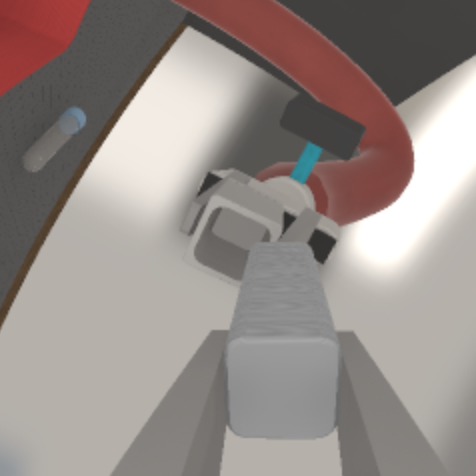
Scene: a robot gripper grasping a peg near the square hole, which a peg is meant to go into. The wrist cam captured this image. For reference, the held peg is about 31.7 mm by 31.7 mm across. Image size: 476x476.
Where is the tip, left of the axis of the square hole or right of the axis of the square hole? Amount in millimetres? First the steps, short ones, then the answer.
Tip at (281, 271), square hole at (231, 244)
Gap along the axis ≈ 1.6 mm
Pushed straight in, it lands at (281, 270)
Its miss has a component of 53.7 px right
Scale that way ≈ 1.96 px/mm
Offset = 53.7 / 1.96 = 27.4 mm
Answer: 27.4 mm right
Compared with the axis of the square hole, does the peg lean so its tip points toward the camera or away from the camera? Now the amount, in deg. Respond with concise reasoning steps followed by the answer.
If it were straight, the peg would be seen about 18° from end-on
It's seen about 15° from end-on
Its tail end leans 18 - 15 = 3° toward the camera, so its tip points away from the camera
Answer: 3 deg away
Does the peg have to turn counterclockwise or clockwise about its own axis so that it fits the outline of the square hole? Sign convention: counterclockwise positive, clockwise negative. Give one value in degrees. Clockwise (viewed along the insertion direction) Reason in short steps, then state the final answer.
Across its tip, its midline runs from (252, 271) to (309, 271)
Matched to the square hole, that would run from (255, 259) to (306, 284)
So it's rolled about 27° counterclockwise
Answer: -27
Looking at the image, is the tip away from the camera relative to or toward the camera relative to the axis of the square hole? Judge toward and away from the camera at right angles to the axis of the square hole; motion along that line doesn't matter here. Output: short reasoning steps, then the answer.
Tip at (281, 271), square hole at (231, 244)
Gap along the axis ≈ 1.6 mm
Pushed straight in, it lands at (281, 270)
Its miss has a component of 15.5 px away from the camera
Scale that way ≈ 1.88 px/mm
Offset = 15.5 / 1.88 = 8.2 mm
Answer: away
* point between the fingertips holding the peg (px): (282, 354)
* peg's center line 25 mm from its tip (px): (281, 285)
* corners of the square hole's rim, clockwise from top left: (216, 202), (275, 230), (246, 285), (189, 258)
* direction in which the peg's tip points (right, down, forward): [-0.01, -0.40, 0.92]
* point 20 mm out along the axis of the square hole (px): (227, 255)
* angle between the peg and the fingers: 2 deg
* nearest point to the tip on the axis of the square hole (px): (231, 245)
